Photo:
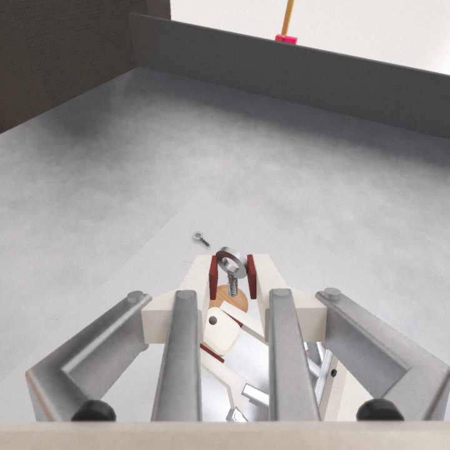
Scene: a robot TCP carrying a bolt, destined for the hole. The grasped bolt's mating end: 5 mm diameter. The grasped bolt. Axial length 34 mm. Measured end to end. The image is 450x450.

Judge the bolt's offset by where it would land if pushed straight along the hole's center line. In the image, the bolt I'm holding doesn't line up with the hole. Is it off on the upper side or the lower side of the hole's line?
upper
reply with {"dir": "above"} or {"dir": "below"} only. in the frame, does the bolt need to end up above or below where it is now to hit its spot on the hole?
{"dir": "below"}
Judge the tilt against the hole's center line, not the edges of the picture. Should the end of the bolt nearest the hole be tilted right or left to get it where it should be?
left
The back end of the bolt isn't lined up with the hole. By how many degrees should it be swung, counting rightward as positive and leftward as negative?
+16°
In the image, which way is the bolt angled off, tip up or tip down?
Tip down
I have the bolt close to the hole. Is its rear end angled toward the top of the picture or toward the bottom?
Top
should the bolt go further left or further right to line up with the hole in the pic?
further right
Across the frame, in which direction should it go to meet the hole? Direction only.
right
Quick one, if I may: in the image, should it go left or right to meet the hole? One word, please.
right
